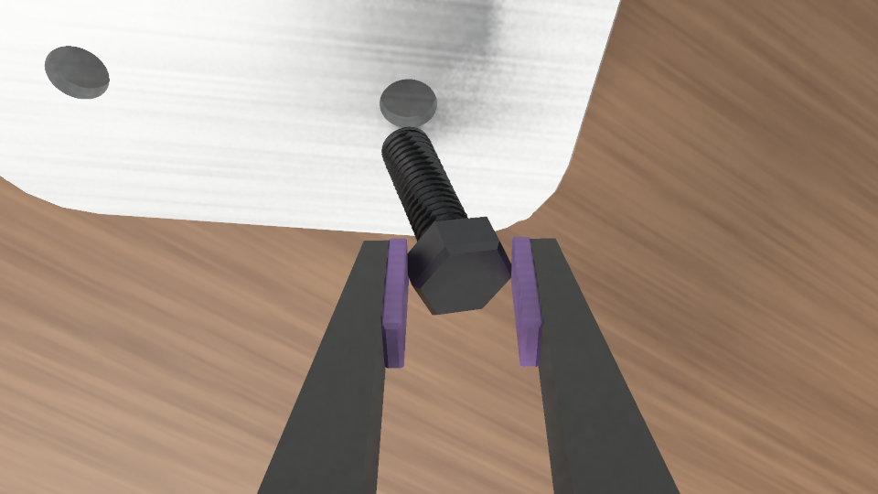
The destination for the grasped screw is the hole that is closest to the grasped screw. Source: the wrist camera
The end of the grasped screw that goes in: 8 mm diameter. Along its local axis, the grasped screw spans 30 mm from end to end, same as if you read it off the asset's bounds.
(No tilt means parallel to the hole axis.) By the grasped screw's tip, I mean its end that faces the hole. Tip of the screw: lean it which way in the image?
Right

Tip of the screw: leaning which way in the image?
Left

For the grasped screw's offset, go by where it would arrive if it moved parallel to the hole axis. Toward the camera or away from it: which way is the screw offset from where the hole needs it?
Away

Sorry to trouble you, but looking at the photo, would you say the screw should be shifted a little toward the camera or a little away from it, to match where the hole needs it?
toward

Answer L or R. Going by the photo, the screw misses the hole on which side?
L
